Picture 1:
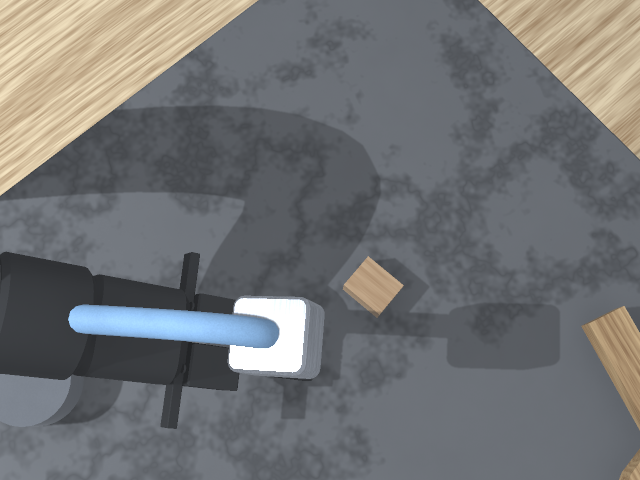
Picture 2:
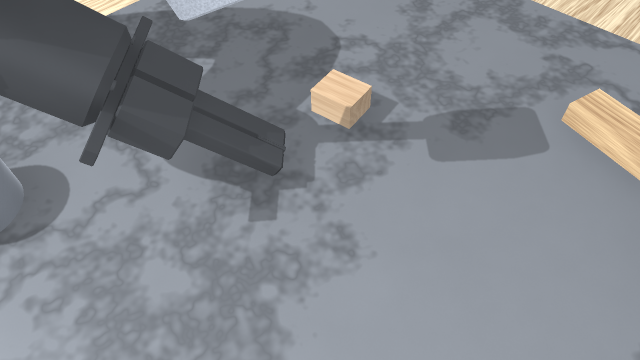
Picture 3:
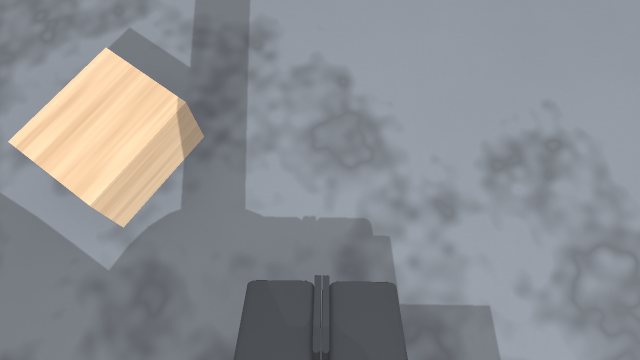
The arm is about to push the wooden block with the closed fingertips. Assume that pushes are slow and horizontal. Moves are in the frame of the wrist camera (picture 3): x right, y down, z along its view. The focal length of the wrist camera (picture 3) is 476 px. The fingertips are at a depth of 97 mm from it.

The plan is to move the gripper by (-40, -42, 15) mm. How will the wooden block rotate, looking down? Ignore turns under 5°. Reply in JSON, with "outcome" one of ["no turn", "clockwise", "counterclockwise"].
{"outcome": "counterclockwise"}
